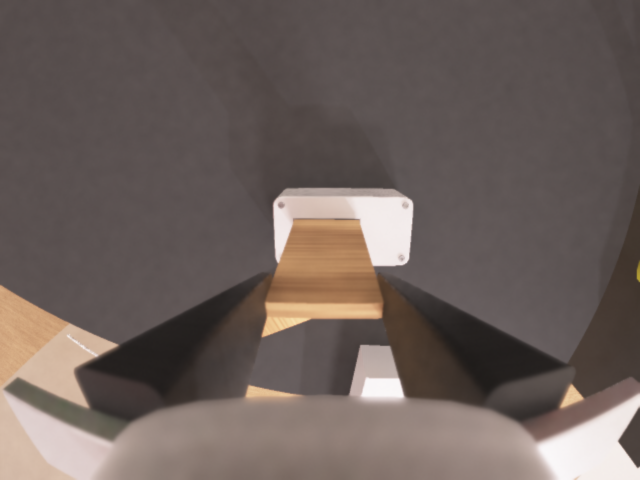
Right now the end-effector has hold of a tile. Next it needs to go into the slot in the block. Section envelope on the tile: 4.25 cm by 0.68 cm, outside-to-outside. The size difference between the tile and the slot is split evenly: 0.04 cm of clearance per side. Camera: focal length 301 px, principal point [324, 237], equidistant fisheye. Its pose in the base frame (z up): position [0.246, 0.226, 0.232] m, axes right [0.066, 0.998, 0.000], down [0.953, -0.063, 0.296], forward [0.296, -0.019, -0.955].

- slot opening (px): [326, 224]
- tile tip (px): [326, 224]
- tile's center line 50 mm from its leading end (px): [325, 256]
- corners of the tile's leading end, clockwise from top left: [294, 219], [359, 219], [358, 229], [294, 229]
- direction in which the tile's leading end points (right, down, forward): [0.02, -0.36, 0.93]
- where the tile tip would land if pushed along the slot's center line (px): [326, 223]

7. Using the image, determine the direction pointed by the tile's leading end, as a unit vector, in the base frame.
[-0.06, 0.02, -1.00]

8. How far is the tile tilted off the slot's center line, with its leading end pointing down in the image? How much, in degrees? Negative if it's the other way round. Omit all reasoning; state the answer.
-4

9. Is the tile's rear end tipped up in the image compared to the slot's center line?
no

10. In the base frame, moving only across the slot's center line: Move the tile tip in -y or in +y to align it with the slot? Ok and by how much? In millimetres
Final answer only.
+y, 0.1 mm
